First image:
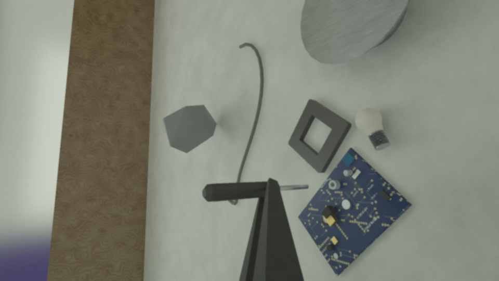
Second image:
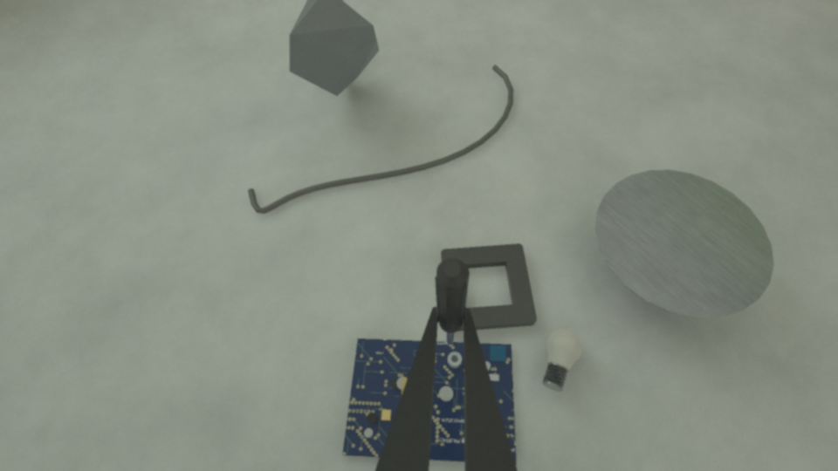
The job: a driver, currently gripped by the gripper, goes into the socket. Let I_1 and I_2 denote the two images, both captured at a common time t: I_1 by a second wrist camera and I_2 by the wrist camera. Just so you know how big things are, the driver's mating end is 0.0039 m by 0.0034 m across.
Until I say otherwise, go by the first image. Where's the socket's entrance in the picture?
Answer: (332, 184)

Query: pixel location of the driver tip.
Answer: (307, 186)

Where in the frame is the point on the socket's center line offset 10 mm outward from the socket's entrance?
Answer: (325, 185)

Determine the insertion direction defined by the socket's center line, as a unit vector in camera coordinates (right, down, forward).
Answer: [0.80, 0.07, 0.59]

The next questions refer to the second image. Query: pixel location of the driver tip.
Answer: (450, 341)

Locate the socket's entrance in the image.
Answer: (454, 358)

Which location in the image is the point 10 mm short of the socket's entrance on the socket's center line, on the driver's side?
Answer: (455, 354)

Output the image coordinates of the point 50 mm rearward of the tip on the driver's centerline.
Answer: (451, 311)

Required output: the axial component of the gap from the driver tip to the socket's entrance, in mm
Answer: 29 mm

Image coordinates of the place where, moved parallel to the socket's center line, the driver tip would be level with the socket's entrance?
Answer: (449, 355)

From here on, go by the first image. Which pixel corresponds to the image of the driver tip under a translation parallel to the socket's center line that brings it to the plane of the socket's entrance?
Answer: (329, 185)

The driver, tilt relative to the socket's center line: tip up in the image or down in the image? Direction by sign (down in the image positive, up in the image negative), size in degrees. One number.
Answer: -1

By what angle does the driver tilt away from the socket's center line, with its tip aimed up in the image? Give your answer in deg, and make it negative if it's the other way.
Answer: 1

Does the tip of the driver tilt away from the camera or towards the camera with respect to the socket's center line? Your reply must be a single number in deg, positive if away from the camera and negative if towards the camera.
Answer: 1

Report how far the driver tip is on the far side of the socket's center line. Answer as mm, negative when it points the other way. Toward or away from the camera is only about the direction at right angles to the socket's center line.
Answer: 3

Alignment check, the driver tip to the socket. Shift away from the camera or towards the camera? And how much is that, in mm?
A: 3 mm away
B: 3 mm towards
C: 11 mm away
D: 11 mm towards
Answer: B

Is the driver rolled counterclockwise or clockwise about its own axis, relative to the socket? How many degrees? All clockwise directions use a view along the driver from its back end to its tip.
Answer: Hard to tell from this view: probably between 14° clockwise and 21° counterclockwise. A closer look or another angle would help.

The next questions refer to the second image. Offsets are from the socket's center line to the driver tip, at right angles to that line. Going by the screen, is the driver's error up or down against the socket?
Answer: The error is up on the screen.

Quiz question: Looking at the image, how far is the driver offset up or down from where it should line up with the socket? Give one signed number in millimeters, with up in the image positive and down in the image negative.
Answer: +2 mm
